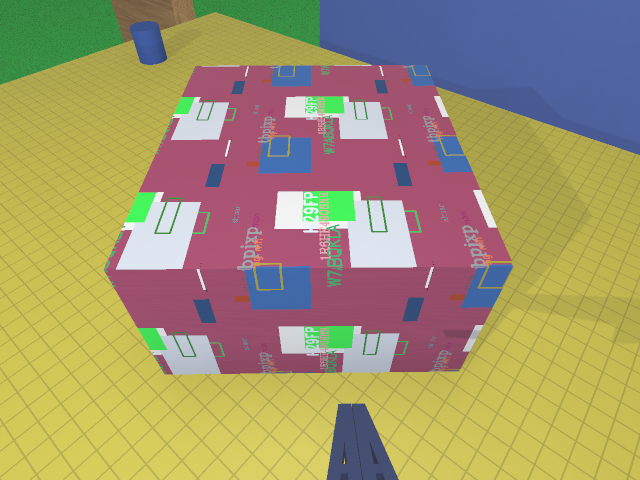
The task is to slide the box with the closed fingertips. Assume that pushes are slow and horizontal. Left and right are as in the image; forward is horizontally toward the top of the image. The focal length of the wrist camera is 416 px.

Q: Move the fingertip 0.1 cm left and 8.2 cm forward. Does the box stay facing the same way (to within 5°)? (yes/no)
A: yes

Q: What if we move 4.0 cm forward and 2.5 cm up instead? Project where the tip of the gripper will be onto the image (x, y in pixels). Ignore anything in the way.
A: (349, 256)

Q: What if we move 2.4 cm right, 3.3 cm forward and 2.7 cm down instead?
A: (401, 355)

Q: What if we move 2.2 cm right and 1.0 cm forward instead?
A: (417, 378)

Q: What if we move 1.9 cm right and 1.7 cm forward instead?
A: (405, 358)

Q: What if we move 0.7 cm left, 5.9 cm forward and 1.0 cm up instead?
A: (326, 244)

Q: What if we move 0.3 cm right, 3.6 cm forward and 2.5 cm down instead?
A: (350, 346)

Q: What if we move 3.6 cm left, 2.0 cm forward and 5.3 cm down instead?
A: (258, 411)

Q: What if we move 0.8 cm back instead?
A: (353, 438)
